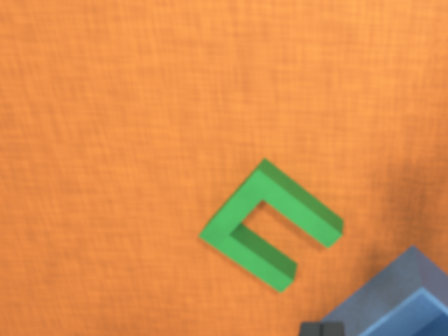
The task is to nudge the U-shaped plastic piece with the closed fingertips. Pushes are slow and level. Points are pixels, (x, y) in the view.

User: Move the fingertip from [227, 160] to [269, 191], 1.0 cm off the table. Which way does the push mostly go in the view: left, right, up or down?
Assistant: right

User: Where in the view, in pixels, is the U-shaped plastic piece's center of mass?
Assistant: [266, 222]

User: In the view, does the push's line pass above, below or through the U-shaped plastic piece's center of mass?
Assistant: Above it

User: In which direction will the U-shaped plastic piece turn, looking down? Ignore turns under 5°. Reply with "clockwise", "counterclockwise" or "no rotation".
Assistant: clockwise
